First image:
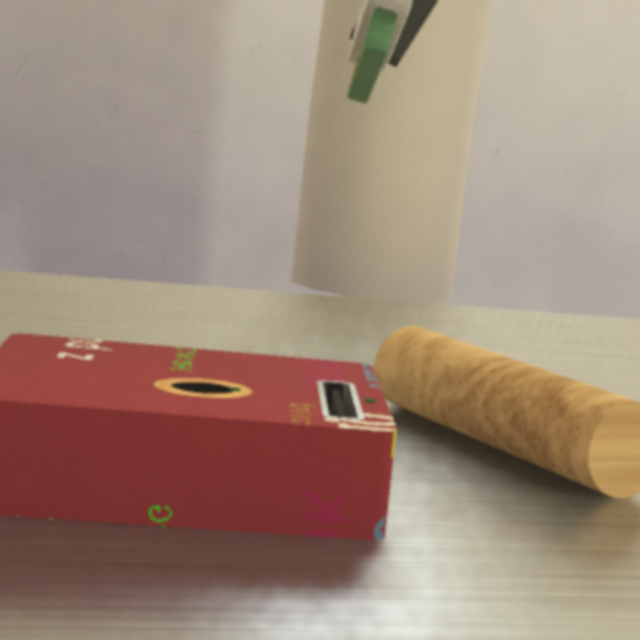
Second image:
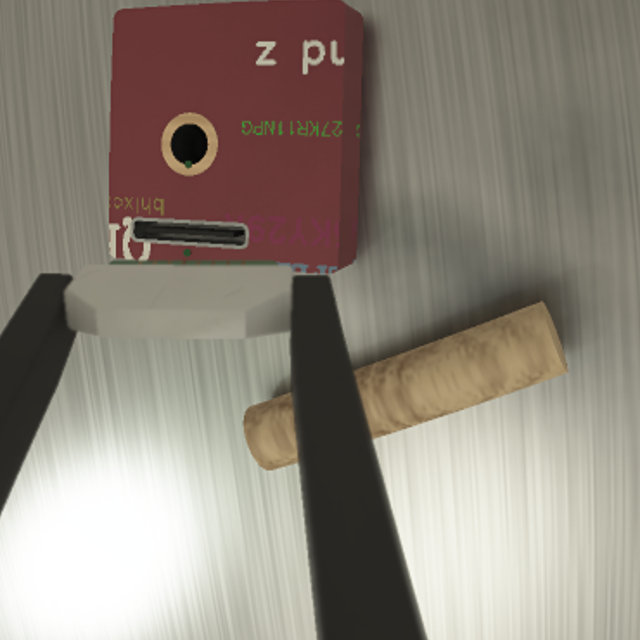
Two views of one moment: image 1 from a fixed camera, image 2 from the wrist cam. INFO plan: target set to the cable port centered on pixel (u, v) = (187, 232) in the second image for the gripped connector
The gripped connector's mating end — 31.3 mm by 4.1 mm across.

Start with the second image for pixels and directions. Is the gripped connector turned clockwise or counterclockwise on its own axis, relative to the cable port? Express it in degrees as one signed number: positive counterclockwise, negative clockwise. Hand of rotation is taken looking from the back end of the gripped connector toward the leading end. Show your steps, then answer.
Across its leading end, its midline runs from (110, 270) to (278, 271)
Matched to the cable port, that would run from (110, 270) to (278, 271)
So it's rolled about 0°
Final answer: 0

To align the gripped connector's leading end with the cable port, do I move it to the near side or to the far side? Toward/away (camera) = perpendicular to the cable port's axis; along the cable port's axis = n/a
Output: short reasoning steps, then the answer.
The second image: leading end at (193, 270), cable port at (187, 232)
The first image: leading end at (365, 76), cable port at (339, 399)
Let g be the gap along the axis, d the offset away from the second image's camera, and s the offset downward in the second image
s ≈ 8.2 mm
In the second image it looks 0.4 mm out along the axis: 0.45 g + 0.89 d - 0.04 s = 0.4
In the first image it looks 58.5 mm out along the axis: 0.98 g - 0.17 d + 0.06 s = 58.5
Solving: g = 54.5 mm, d = -26.8 mm
Final answer: far side

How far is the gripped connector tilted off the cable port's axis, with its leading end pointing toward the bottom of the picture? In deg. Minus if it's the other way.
-14

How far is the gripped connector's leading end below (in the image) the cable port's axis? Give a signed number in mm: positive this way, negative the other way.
+8.2

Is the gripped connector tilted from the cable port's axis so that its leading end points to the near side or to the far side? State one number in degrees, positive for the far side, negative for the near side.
+15

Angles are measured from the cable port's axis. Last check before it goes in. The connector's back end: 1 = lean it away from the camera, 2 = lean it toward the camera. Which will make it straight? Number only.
1
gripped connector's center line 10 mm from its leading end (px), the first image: (379, 26)
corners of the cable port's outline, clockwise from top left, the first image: (322, 381), (348, 383), (358, 419), (329, 416)
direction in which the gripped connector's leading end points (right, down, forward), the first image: [-0.23, 0.96, -0.19]
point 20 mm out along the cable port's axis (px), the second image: (150, 240)
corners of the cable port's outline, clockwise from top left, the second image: (133, 220), (245, 226), (245, 245), (133, 238)
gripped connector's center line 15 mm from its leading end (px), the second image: (180, 299)
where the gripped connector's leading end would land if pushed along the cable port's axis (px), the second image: (290, 242)
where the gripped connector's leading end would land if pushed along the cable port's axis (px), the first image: (336, 371)

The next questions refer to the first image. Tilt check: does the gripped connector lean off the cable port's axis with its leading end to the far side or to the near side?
near side

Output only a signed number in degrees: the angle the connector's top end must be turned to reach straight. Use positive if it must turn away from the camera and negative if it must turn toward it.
-18

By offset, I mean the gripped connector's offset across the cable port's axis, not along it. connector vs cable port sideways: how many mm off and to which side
0.9 mm, left

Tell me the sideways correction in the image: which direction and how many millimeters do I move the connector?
Right, 0.9 mm
